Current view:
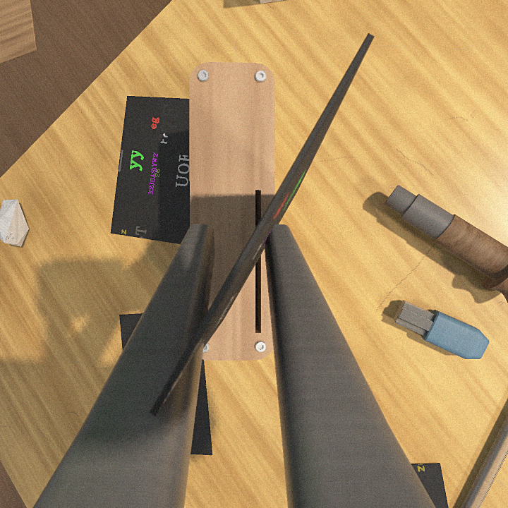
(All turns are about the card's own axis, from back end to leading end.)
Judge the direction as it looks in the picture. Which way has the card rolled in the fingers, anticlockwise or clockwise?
clockwise
